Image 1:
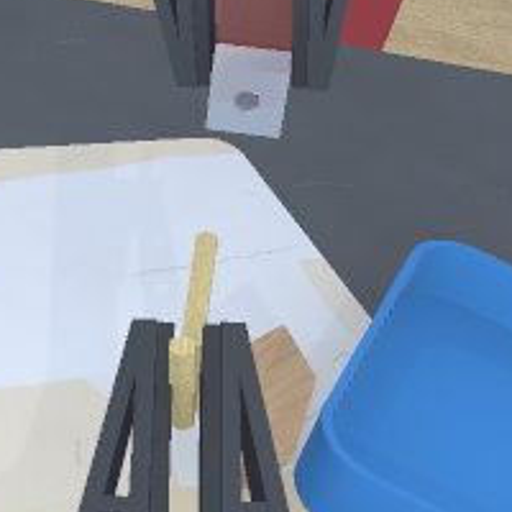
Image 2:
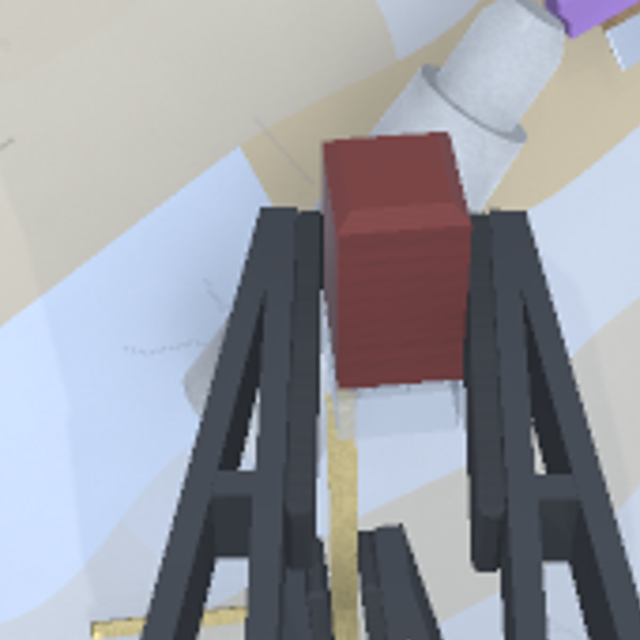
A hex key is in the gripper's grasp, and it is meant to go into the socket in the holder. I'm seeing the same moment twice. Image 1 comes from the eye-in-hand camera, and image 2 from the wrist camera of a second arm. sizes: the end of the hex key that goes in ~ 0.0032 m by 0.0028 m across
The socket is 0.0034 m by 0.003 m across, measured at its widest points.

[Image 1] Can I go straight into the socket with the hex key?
Not yet. Tilt the hex key's back end 4 degrees away from the viewer, pivoting on its tip. Twist it 4 degrees clockwise, as seen from its back end. Shift the hex key 2.8 mm to the right and 11.9 mm toward the viewer. Then push it straight in.
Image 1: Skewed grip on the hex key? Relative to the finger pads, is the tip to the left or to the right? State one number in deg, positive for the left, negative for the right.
-5
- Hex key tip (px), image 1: [206, 239]
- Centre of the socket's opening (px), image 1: [246, 102]
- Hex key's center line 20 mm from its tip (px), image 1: [191, 346]
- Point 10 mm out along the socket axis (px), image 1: [240, 151]
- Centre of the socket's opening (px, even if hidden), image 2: [390, 386]
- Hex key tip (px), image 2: [341, 398]
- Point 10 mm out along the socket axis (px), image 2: [388, 464]
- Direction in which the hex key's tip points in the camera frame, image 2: [0.00, -0.79, -0.61]
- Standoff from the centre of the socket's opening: 14.3 mm
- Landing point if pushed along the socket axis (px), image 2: [340, 289]
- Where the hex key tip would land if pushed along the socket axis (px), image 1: [216, 167]
